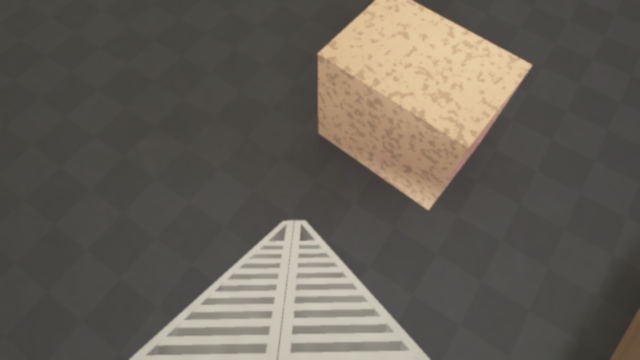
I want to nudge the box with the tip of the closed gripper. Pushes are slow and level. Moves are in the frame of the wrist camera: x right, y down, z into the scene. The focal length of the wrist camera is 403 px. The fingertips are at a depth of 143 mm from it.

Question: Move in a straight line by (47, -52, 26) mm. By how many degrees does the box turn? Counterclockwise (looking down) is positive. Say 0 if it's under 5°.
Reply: 0
